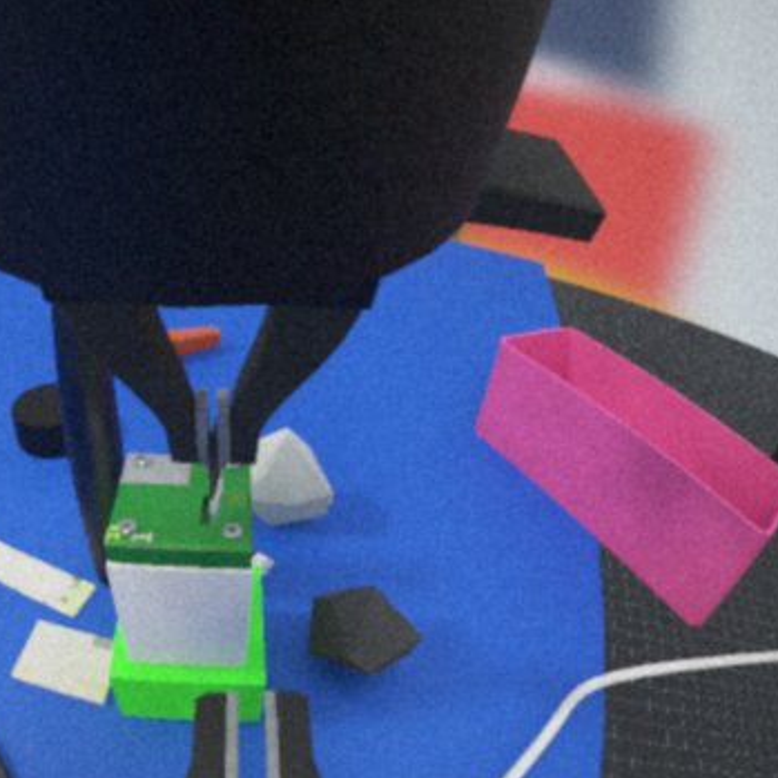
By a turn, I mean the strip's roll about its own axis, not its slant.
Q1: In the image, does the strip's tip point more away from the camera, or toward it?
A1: away
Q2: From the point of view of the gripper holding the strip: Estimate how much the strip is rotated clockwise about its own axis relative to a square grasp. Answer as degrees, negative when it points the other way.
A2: 11
